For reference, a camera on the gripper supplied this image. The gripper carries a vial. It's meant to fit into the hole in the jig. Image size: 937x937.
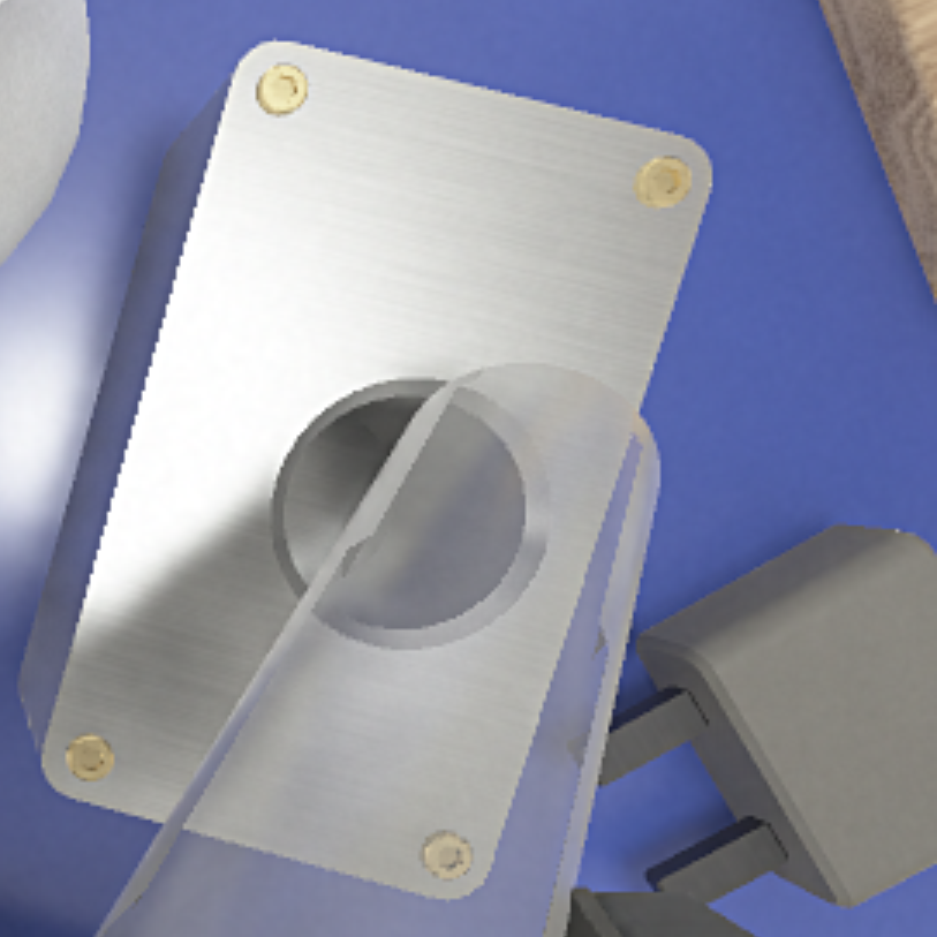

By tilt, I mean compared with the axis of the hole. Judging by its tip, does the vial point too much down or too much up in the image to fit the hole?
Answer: up
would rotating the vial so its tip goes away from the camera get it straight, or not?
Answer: no
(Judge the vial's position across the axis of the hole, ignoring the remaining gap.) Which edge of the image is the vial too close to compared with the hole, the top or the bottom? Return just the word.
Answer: top
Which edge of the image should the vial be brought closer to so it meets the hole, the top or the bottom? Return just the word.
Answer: bottom
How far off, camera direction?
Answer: 4.8 mm too far from the camera.
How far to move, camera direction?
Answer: 4.8 mm toward the camera.
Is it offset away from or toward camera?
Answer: Away
